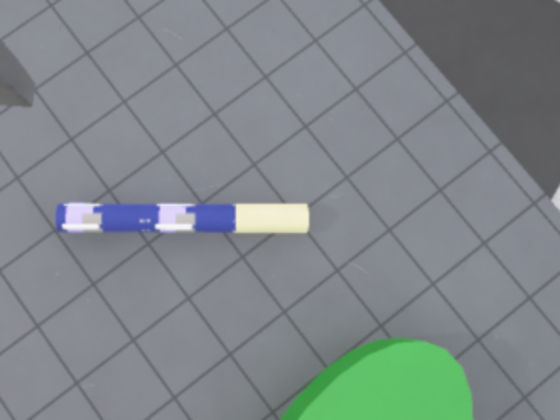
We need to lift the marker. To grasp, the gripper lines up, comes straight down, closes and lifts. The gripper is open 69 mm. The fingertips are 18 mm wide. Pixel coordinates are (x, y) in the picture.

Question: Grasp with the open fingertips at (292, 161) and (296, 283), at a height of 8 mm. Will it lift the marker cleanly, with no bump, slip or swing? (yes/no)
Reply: yes
